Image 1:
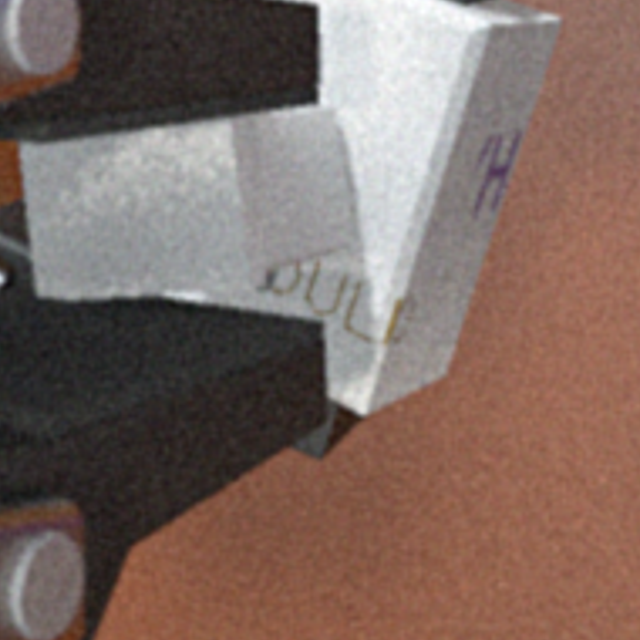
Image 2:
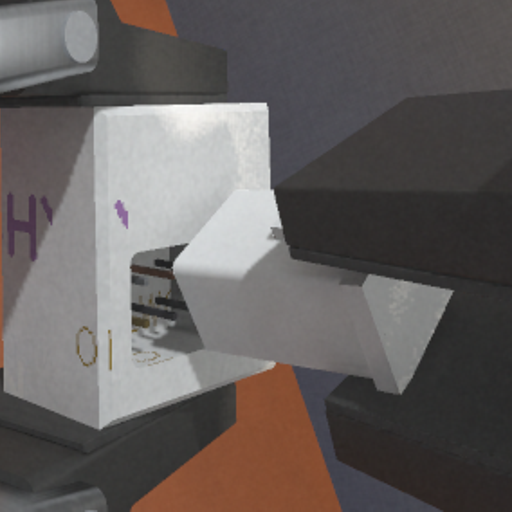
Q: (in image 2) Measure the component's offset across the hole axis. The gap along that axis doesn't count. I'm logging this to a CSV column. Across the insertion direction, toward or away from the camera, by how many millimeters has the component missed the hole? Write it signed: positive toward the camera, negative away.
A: -3

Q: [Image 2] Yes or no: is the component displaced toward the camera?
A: No

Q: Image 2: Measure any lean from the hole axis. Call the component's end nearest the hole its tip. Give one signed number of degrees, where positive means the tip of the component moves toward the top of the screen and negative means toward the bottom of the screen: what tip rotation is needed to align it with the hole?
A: 4

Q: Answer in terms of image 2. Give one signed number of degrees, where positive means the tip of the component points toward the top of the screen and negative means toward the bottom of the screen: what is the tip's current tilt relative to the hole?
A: -4

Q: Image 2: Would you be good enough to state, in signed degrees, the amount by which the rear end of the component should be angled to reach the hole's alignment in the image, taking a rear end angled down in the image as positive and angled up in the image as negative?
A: +4°

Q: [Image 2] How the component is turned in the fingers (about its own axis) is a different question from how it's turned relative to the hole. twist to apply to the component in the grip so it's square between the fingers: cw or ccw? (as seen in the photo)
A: cw

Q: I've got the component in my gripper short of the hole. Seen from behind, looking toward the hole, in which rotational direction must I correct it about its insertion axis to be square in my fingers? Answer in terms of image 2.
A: Clockwise

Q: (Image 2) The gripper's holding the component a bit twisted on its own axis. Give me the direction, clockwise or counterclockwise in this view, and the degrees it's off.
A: Counterclockwise, 9°

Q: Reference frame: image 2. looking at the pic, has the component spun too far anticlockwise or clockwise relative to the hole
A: anticlockwise

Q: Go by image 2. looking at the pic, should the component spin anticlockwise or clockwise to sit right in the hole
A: clockwise

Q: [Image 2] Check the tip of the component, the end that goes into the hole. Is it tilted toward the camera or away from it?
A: Toward the camera

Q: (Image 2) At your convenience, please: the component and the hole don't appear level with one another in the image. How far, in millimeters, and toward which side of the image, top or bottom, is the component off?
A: Toward the top, 4 mm

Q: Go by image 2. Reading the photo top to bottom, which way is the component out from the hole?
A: Toward the top
